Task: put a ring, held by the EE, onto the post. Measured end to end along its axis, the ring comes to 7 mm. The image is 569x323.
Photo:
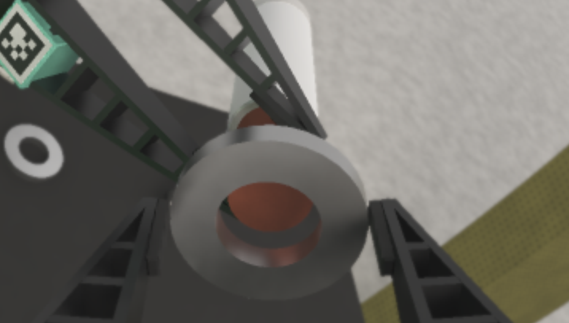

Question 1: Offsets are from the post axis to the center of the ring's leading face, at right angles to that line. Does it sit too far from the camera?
No.

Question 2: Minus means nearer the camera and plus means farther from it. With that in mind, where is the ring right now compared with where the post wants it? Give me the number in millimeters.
-5.7 mm

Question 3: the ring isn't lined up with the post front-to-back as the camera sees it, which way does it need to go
back, away from the camera

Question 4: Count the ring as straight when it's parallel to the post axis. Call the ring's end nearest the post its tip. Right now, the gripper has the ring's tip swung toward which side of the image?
Right

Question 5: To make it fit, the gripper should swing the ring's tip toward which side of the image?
Left
